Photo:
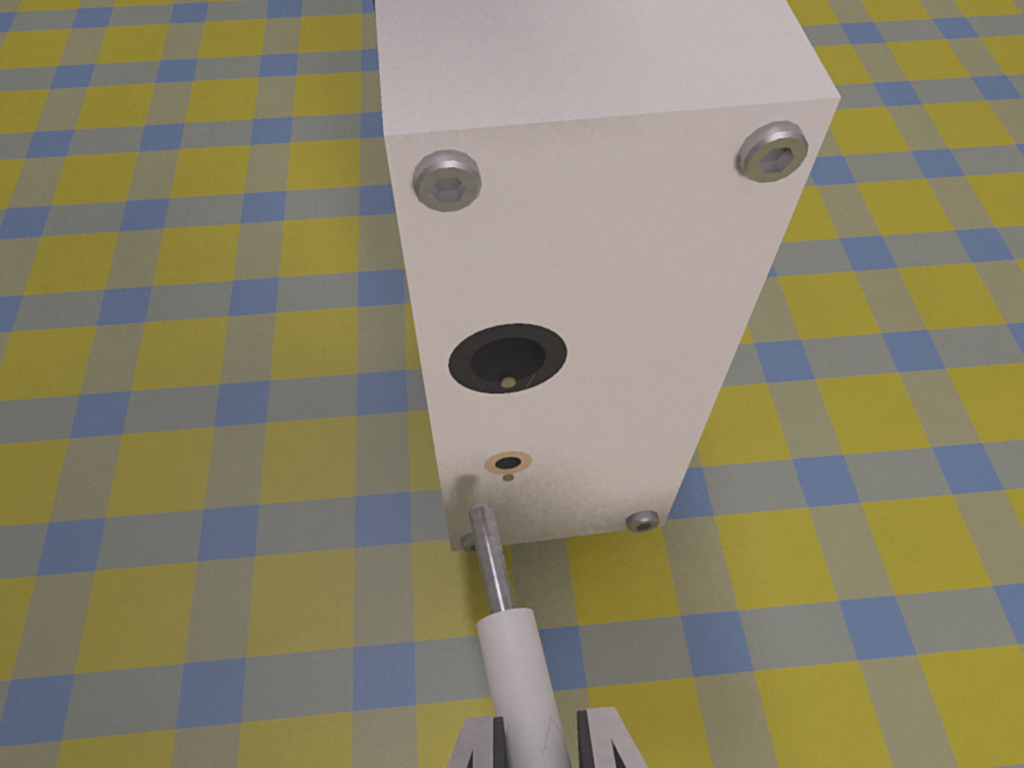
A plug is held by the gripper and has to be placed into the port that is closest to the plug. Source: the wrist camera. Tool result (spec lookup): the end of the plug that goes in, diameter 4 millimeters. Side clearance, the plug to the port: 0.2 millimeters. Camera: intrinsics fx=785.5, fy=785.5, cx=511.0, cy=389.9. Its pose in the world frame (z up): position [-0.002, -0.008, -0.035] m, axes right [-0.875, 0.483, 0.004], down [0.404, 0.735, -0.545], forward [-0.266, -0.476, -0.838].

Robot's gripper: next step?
Swing the plug's back end 6 degrees to the left and 2 degrees toward the viewer, pivoting on its leading end. Move the plug 6 mm to the right and 1 mm away from the viewer. Then slide it straight in.
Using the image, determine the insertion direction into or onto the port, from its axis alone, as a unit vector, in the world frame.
[-0.36, -0.93, 0.00]
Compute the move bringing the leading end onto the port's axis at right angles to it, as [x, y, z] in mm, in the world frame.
[-5.2, 2.0, -1.2]
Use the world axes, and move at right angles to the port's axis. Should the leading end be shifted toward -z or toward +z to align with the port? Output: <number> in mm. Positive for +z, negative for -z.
-1
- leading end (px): (479, 507)
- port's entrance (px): (508, 462)
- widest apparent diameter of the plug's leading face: 17 px
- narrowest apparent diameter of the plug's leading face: 7 px
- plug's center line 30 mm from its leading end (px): (524, 702)
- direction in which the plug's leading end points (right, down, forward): [-0.23, -0.83, 0.50]
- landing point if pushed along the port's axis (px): (474, 463)
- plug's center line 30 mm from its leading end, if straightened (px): (503, 705)
